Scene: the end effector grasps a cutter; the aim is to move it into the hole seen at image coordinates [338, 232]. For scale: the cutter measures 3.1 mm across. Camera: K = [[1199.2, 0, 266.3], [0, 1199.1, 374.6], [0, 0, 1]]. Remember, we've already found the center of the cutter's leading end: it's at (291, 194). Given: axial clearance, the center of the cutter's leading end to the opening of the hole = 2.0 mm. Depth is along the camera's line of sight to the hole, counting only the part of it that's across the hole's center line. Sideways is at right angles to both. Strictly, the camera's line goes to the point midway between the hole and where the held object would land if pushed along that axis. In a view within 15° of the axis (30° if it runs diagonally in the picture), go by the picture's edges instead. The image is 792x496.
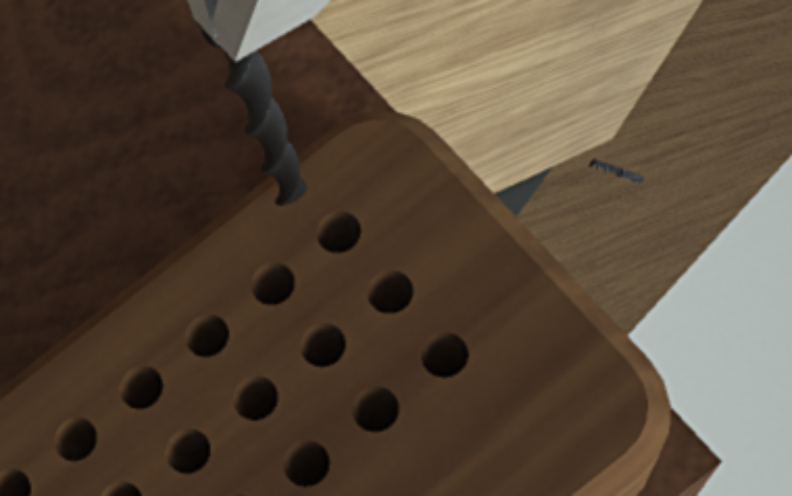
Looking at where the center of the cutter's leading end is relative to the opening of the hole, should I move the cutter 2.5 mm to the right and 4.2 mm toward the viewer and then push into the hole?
No. Swing the cutter's tail end 5.3° away from the viewer, pivoting on its leading end. Then make that move, and guide it straight in.
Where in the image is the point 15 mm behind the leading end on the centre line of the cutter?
(264, 126)
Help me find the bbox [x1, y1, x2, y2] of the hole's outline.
[316, 211, 361, 253]
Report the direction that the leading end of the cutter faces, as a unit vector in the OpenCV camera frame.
[0.15, 0.19, 0.97]
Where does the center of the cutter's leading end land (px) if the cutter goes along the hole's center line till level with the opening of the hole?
(295, 203)
